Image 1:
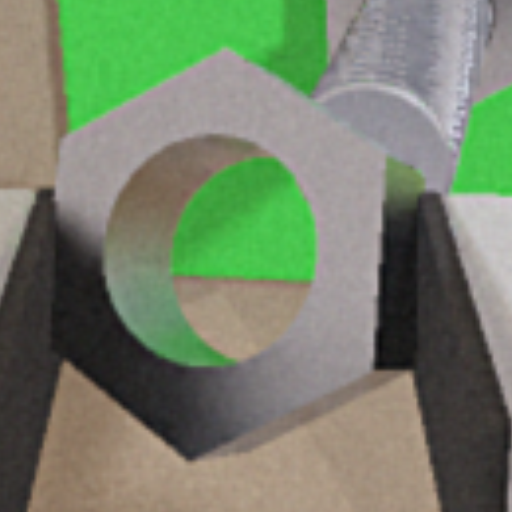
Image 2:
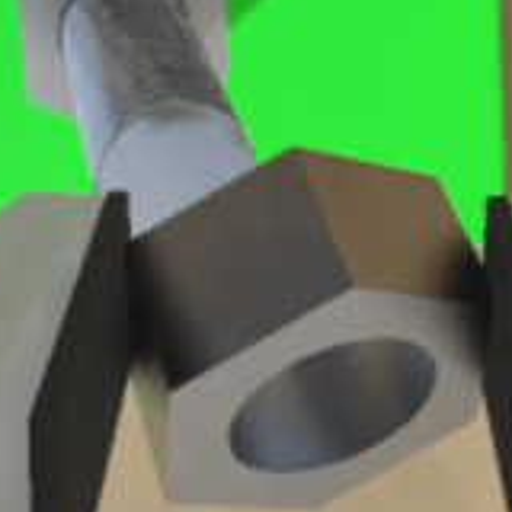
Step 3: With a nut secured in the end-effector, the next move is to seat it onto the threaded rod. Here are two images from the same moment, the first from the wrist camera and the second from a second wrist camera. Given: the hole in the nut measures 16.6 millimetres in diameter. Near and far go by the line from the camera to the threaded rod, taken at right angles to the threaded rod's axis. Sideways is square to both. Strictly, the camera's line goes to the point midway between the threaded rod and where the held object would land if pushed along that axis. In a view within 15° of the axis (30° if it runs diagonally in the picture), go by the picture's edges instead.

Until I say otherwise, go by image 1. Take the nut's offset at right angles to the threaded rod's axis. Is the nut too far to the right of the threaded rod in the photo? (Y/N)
N
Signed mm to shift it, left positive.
-4.9 mm
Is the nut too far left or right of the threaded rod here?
left
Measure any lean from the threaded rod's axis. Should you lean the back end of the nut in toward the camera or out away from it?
away
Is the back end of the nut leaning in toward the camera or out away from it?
toward
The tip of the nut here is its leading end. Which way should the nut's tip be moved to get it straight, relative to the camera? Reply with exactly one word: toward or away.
toward
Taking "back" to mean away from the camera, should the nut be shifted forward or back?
forward
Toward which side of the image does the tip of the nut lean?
Right
